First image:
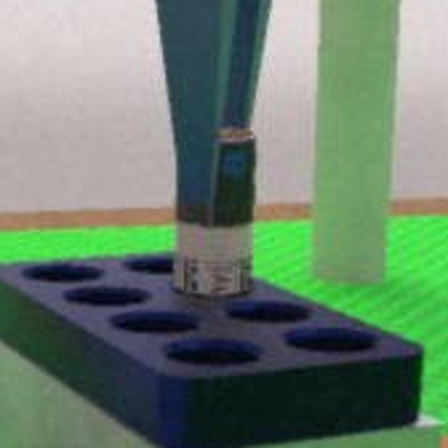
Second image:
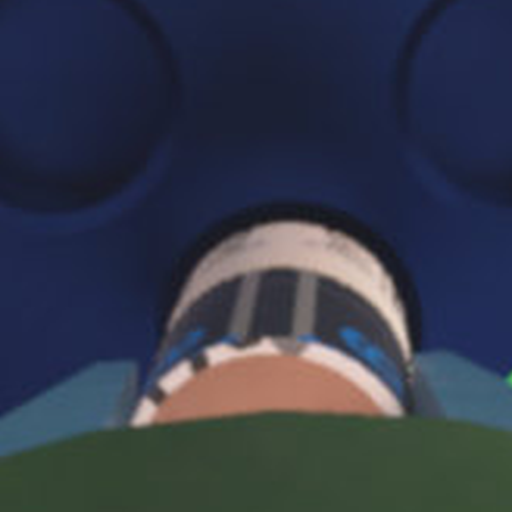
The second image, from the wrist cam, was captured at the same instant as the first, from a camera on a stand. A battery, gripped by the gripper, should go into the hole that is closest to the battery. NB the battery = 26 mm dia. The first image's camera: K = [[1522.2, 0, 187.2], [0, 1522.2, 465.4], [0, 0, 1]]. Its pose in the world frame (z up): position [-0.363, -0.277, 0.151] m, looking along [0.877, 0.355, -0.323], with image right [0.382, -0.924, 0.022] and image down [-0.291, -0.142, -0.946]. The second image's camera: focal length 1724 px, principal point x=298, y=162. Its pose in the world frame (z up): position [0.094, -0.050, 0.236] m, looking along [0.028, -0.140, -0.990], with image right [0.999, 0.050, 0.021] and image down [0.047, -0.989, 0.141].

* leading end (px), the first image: x=212, y=285
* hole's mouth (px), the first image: x=212, y=287
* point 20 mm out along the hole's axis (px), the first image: x=213, y=227
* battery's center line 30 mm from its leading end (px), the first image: x=215, y=194
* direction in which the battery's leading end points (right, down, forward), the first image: [-0.02, 0.93, 0.37]
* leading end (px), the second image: x=289, y=334
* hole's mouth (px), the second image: x=289, y=331
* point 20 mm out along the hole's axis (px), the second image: x=293, y=378
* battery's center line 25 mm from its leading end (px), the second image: x=281, y=399
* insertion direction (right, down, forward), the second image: [-0.02, -0.14, 0.99]
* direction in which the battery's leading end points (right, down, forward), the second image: [0.03, -0.16, 0.99]
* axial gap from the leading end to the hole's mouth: 0.8 mm
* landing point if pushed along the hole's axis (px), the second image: x=289, y=333
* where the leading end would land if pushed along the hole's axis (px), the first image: x=212, y=287

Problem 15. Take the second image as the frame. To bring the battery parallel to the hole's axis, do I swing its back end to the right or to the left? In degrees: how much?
right, 3 deg

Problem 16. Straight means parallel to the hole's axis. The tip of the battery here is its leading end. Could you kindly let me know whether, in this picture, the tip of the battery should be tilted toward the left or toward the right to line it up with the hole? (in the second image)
The tip should be tilted toward the left.

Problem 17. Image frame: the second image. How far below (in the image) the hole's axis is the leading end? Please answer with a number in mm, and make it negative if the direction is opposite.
0.2

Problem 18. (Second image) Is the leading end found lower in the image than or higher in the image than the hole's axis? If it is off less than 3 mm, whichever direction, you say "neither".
neither

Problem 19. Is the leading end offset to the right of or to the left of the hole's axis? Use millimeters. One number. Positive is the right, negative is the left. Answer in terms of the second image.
0.0
